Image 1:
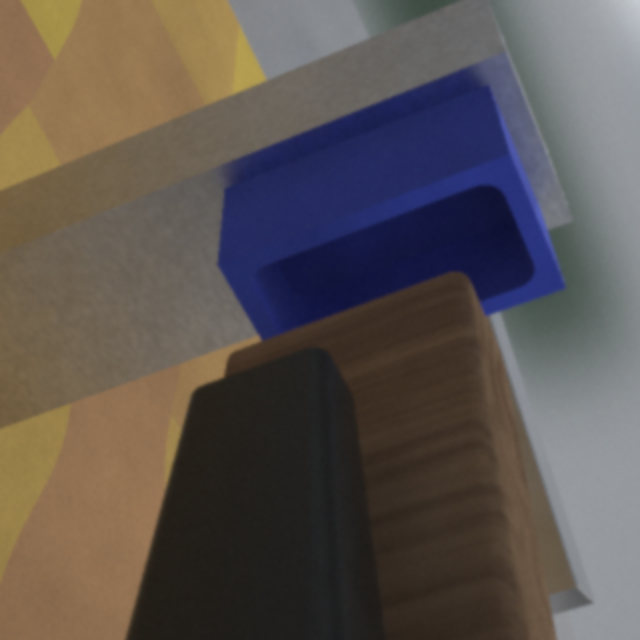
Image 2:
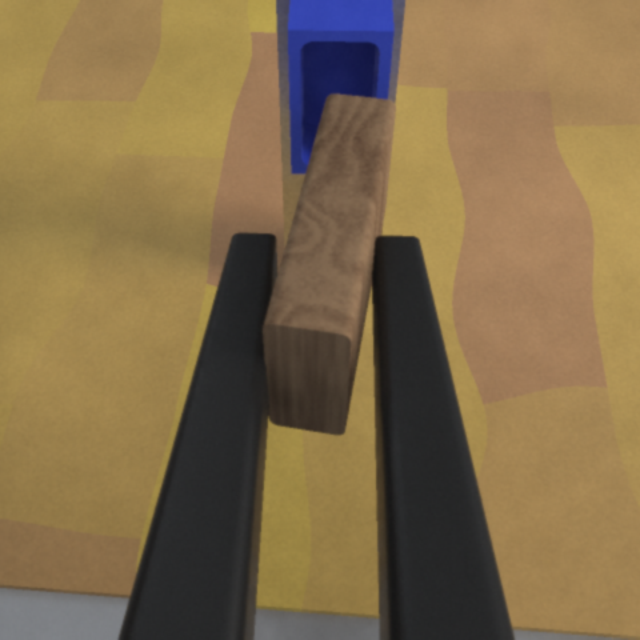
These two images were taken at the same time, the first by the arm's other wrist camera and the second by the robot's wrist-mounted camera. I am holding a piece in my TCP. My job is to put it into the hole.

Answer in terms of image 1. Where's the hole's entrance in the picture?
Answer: [392, 276]

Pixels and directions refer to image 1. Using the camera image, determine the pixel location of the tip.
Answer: [363, 360]

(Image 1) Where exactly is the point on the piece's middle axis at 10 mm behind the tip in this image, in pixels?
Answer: [362, 433]

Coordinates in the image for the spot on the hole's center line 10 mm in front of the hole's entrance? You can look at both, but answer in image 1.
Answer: [401, 355]

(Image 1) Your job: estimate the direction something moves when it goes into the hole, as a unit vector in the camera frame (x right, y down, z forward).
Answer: [0.00, -0.52, 0.85]

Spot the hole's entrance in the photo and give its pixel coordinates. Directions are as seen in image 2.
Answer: [338, 108]

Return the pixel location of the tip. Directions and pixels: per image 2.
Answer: [357, 156]

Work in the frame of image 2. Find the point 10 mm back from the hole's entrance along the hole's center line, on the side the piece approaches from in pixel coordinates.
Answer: [337, 156]

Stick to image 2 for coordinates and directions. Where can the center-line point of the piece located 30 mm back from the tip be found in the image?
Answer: [320, 324]

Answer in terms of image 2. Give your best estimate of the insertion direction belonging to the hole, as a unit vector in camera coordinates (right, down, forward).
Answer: [0.04, -0.79, 0.61]

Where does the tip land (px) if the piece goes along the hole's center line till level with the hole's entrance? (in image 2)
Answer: [357, 131]

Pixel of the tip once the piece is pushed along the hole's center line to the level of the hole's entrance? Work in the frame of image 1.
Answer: [360, 319]

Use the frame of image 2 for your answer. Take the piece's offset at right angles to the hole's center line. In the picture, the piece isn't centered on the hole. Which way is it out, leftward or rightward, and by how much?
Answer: Rightward, 2.7 mm

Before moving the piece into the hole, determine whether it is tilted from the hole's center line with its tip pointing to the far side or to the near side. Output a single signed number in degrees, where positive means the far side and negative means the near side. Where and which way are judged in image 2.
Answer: 1

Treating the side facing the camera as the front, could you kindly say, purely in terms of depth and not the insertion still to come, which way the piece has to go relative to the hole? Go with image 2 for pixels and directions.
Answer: Toward the front

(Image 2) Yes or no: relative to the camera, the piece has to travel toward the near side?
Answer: Yes

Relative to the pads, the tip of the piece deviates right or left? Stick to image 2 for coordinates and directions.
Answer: Right

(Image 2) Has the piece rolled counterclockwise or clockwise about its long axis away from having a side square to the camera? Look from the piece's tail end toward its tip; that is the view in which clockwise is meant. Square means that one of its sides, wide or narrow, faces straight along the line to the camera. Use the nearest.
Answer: Counterclockwise

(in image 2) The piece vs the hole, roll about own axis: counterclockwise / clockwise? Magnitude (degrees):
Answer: 0 deg

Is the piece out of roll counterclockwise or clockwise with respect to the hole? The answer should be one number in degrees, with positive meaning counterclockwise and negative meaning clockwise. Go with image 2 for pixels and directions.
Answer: 0

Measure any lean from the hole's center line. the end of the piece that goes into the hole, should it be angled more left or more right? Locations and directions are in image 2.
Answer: left

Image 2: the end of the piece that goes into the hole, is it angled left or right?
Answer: right
